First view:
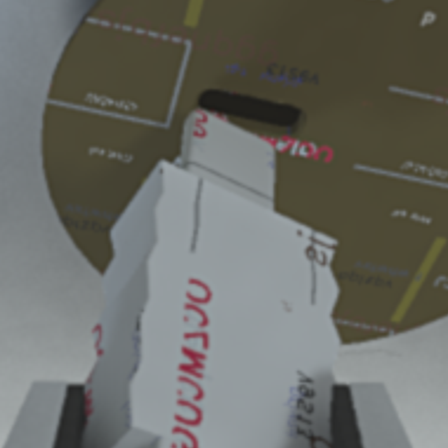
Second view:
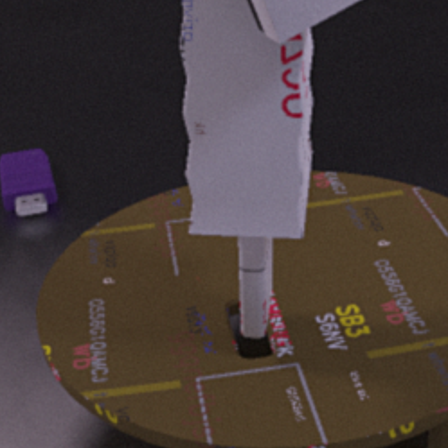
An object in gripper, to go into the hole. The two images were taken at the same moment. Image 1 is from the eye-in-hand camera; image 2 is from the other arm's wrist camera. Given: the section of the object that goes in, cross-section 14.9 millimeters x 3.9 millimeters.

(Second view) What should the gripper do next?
Swing the object's rear end 2.4° left, pivoting on its tip. Twist it 15.6° counterclockwise, as seen from its rear end. Shift the object 1.4 mm left and 2.7 mm away from the camera. Then slide it straight in.
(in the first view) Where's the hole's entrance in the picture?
[249, 114]
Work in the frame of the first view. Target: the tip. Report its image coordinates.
[230, 134]
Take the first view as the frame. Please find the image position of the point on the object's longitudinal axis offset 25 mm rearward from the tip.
[222, 247]
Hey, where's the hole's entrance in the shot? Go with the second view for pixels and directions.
[250, 326]
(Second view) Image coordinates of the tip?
[257, 311]
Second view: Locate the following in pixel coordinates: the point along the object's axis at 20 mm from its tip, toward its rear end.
[255, 206]
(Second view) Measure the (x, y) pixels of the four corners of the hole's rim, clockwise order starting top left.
[225, 302], [258, 297], [277, 353], [240, 358]
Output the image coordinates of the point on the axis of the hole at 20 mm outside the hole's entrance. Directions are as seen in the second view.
[242, 224]
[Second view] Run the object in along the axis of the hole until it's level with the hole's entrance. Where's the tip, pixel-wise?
[259, 335]
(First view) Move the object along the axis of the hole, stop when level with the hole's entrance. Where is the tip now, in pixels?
[230, 116]
